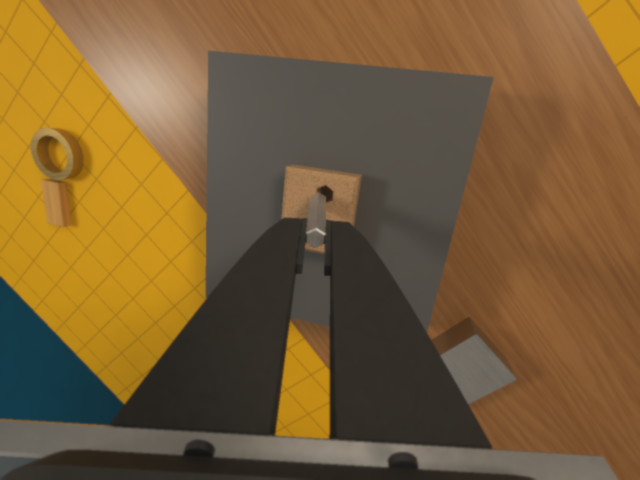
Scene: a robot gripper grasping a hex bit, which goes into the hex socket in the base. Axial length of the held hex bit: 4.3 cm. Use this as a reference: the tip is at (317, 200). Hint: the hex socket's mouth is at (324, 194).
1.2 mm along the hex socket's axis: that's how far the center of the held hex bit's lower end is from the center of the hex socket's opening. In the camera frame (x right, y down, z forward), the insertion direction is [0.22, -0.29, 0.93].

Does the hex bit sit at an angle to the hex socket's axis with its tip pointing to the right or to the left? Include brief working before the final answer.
Tip at (317, 200)
30 mm back along its center line: (316, 224)
If it were straight, that would be at (302, 212)
The difference has a component of 13.3 px to the right
At about 2.23 px/mm, that's 13.3 / 2.23 = 6.0 mm
Its back end leans asin(6.0 / 30) = 12° that way, so its tip points to the left
Answer: left

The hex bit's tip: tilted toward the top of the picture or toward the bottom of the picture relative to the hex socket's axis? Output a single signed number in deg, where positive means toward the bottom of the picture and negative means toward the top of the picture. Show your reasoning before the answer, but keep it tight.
Tip at (317, 200)
30 mm back along its center line: (316, 224)
If it were straight, that would be at (302, 212)
The difference has a component of 12.2 px toward the bottom of the picture
At about 2.24 px/mm, that's 12.2 / 2.24 = 5.4 mm
Its back end leans asin(5.4 / 30) = 10° that way, so its tip points toward the top of the picture
Answer: -10

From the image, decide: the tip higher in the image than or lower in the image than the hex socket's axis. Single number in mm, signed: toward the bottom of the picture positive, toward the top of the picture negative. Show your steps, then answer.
Tip at (317, 200), hex socket at (324, 194)
Gap along the axis ≈ 1.2 mm
Pushed straight in, it lands at (318, 199)
Its miss has a component of 5.1 px toward the bottom of the picture
Scale that way ≈ 1.92 px/mm
Offset = 5.1 / 1.92 = 2.7 mm
Answer: 2.7

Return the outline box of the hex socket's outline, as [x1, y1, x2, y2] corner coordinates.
[316, 185, 332, 203]

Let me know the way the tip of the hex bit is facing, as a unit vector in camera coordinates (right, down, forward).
[0.02, -0.46, 0.89]

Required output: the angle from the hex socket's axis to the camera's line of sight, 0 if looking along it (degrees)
15

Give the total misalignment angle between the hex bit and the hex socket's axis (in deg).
16
